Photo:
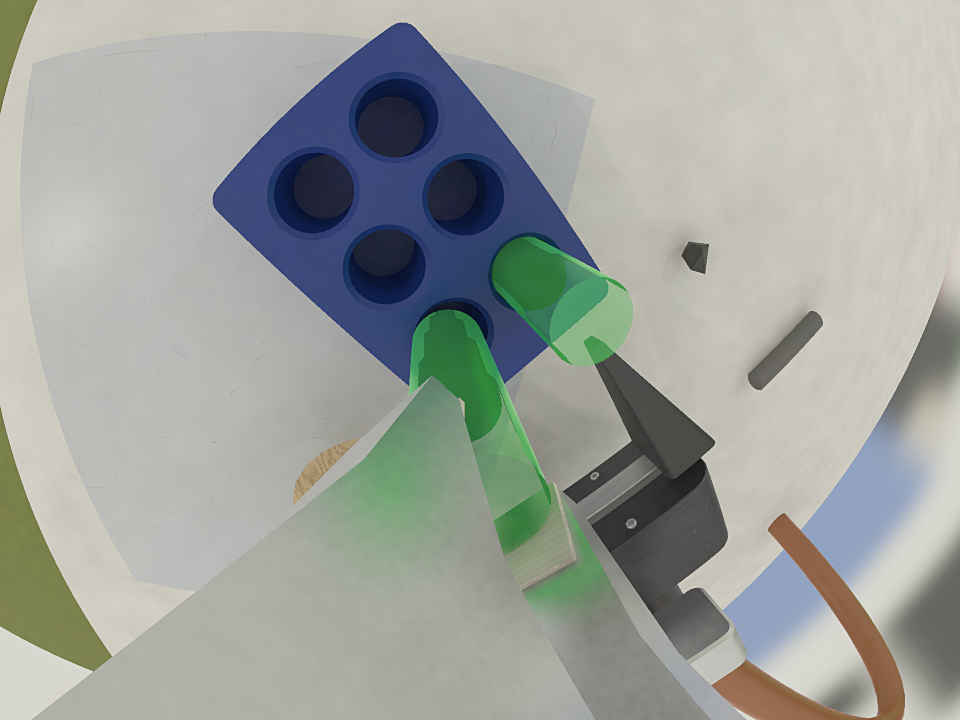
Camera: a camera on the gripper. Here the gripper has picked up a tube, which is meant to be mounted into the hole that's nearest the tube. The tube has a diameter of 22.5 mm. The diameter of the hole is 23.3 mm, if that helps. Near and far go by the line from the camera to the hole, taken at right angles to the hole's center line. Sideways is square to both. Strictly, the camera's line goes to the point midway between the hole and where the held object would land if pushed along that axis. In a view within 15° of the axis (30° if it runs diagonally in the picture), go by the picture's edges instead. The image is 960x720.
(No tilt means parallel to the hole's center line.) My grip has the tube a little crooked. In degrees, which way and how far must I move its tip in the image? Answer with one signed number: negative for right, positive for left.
5°

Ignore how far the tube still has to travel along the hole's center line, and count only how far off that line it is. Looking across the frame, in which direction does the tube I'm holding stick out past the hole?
To the left.

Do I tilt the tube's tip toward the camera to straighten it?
Yes.

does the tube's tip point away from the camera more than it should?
yes
